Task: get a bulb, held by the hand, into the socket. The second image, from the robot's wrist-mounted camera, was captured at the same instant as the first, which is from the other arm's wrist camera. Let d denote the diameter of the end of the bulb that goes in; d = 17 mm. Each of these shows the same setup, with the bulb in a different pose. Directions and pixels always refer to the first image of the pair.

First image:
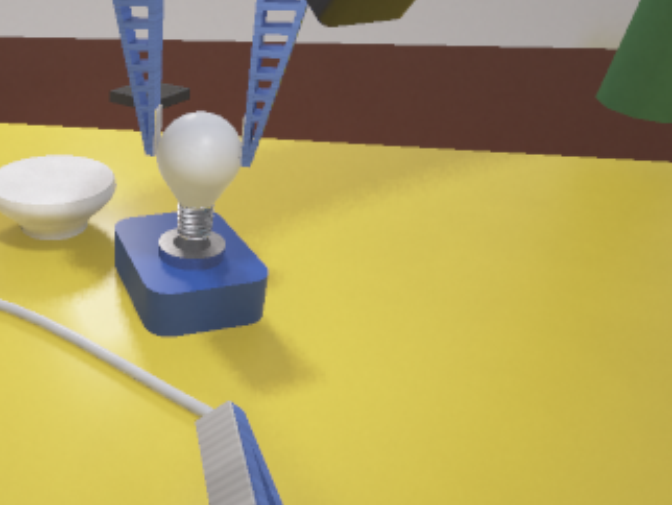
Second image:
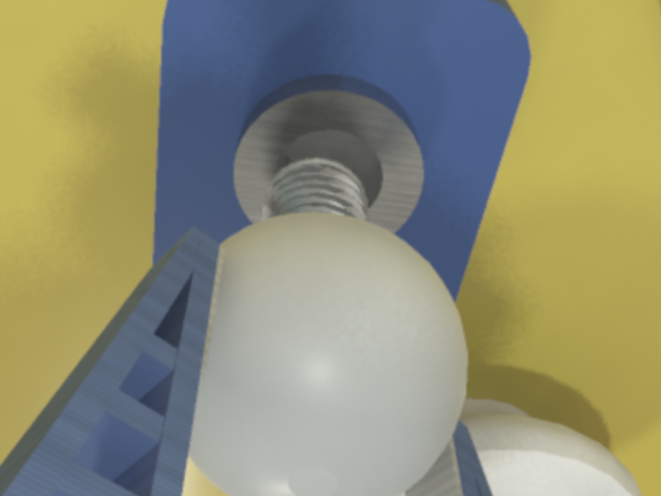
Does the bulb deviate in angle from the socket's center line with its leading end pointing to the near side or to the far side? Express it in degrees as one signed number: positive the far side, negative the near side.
0

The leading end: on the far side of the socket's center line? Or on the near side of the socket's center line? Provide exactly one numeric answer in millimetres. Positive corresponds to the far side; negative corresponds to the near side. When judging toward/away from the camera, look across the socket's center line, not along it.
3

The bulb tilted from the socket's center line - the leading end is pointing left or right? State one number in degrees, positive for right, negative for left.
0

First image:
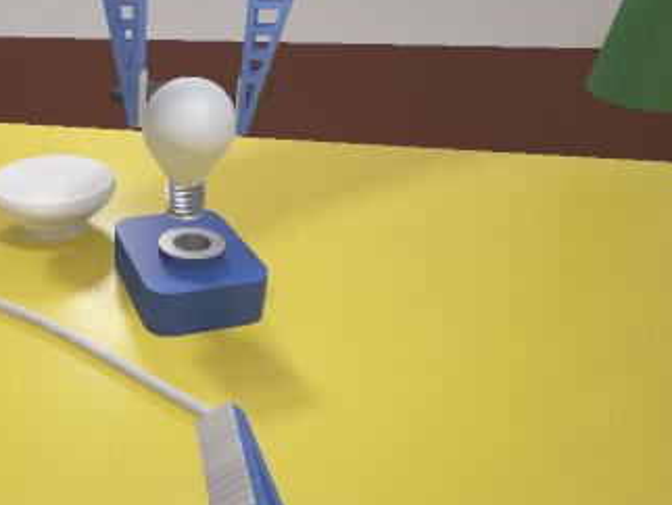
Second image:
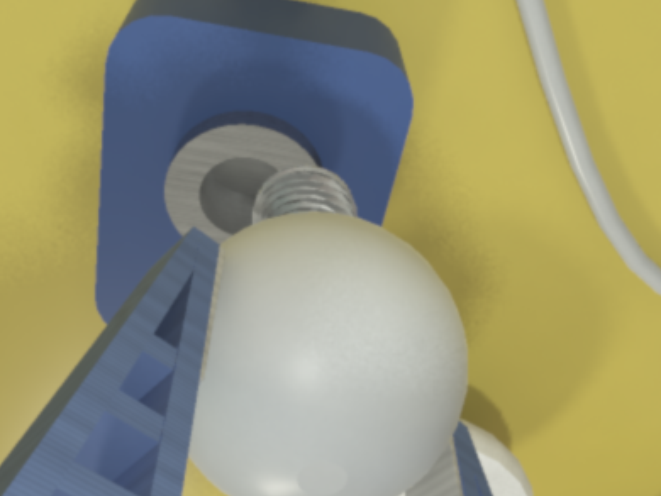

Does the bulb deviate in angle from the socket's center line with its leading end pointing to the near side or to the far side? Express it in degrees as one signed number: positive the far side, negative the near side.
2

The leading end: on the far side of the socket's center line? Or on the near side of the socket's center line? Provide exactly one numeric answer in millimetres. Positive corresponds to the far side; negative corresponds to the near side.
-16

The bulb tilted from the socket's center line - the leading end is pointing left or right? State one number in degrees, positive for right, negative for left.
1
